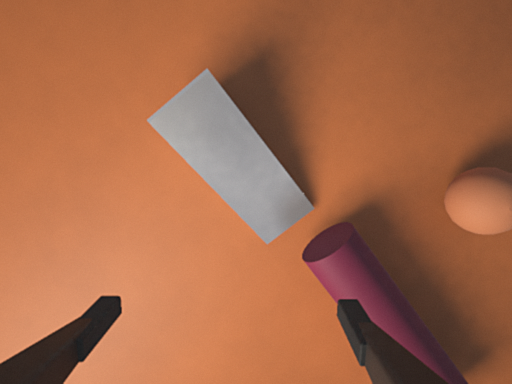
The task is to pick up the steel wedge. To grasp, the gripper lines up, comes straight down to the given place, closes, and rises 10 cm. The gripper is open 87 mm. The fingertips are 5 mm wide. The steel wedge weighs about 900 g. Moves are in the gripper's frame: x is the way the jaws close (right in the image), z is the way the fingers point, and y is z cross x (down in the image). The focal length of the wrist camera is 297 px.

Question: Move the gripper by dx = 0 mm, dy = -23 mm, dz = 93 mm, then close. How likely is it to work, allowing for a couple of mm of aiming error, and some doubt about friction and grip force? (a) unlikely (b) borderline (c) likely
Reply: a
